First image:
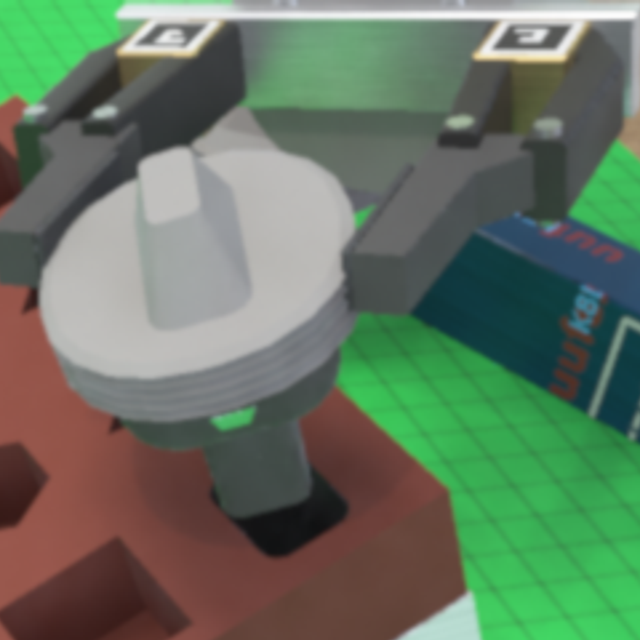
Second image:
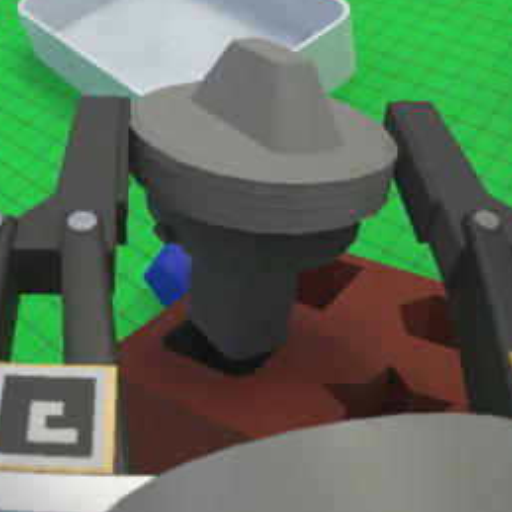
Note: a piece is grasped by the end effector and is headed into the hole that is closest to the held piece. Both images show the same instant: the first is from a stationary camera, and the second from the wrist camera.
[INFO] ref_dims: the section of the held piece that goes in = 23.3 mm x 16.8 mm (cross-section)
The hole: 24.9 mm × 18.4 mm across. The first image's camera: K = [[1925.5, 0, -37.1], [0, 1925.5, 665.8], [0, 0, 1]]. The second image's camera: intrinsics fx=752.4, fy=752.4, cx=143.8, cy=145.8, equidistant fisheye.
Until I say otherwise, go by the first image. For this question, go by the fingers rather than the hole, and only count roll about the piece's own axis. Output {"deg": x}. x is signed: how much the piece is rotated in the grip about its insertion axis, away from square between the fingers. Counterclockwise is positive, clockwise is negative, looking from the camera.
{"deg": 27}

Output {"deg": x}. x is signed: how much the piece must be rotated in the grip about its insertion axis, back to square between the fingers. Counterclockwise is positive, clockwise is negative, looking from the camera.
{"deg": -27}

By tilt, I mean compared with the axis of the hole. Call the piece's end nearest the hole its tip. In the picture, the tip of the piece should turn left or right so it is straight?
left

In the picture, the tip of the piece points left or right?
right

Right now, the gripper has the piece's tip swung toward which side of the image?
Right

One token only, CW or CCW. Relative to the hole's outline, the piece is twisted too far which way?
CW

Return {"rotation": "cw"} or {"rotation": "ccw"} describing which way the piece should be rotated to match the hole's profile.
{"rotation": "ccw"}

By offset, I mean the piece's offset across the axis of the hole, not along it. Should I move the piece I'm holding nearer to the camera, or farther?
I should move it nearer.

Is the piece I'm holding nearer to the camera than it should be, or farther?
It's farther than it should be.

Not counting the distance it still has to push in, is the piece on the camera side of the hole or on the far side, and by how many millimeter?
On the far side, 3.3 mm.

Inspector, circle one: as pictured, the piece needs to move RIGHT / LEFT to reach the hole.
Right

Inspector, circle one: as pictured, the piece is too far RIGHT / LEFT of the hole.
Left

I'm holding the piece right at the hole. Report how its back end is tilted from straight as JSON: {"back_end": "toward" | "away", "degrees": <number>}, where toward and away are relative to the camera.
{"back_end": "away", "degrees": 3}

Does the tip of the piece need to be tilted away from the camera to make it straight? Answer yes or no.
yes

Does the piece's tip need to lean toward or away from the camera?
It needs to lean away from the camera.
